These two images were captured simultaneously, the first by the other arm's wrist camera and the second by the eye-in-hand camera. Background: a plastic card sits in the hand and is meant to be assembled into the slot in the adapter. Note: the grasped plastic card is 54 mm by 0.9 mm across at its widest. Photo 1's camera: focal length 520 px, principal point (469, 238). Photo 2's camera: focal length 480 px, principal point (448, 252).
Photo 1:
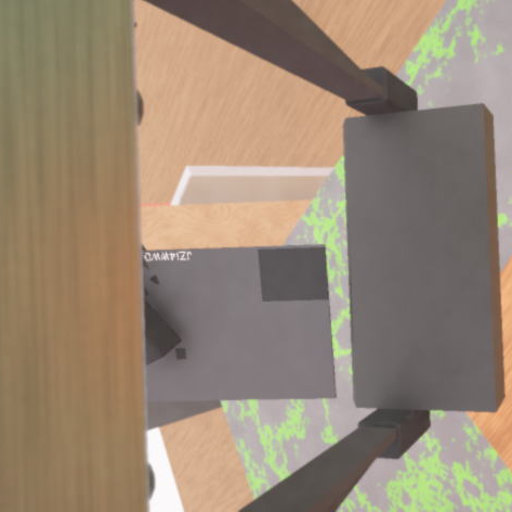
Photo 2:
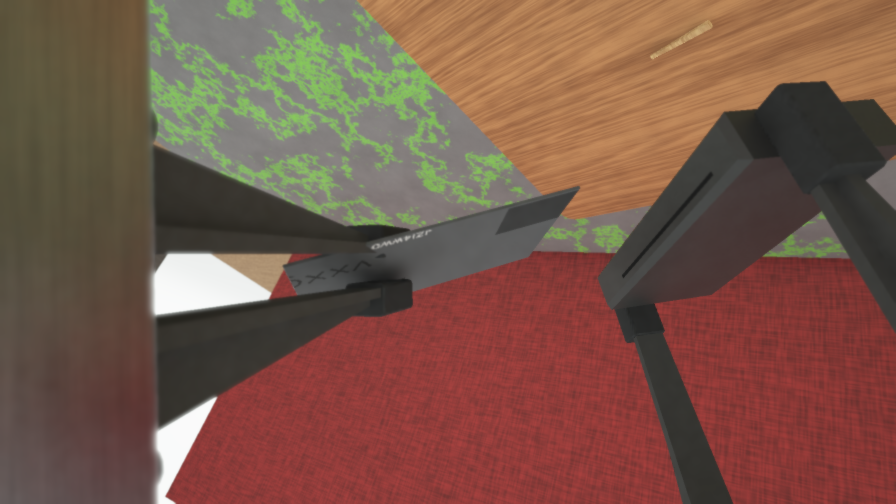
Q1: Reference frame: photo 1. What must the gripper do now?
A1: Tilt the plastic card's rear end 10° farther from the camera, pivoting on its leading end. Roll it 8° counterclockwise, as seen from its rear end. Shift the plastic card 24 mm up in the image and 23 mm closer to the camera. Then slide it straight in.
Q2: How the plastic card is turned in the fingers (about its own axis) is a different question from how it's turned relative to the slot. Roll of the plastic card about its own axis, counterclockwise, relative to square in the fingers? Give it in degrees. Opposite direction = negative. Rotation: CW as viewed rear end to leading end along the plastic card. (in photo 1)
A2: 22
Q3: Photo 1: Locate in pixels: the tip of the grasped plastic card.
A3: (330, 322)
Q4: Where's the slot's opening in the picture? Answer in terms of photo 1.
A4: (351, 247)
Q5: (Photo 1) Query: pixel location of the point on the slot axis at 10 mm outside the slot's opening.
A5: (320, 248)
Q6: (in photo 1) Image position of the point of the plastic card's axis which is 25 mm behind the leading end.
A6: (259, 324)
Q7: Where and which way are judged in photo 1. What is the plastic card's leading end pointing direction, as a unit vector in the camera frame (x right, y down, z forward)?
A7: [1.00, -0.03, -0.06]
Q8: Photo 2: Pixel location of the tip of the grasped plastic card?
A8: (550, 226)
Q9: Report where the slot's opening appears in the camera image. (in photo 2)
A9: (659, 233)
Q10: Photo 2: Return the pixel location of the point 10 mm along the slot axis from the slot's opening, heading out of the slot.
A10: (627, 238)
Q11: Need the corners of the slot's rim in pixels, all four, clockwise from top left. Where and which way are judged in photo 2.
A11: (708, 173), (710, 177), (624, 277), (623, 273)
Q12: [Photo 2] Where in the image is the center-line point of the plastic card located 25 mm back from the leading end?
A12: (484, 245)
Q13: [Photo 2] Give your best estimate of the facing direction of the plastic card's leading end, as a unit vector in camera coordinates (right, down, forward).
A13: [0.93, -0.26, 0.24]
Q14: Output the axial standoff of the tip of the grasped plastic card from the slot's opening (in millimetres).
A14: 19
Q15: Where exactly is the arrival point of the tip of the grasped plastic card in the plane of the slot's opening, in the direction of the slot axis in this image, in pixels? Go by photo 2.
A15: (602, 220)
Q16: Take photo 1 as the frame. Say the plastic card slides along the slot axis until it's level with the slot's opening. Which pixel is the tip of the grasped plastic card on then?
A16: (383, 322)
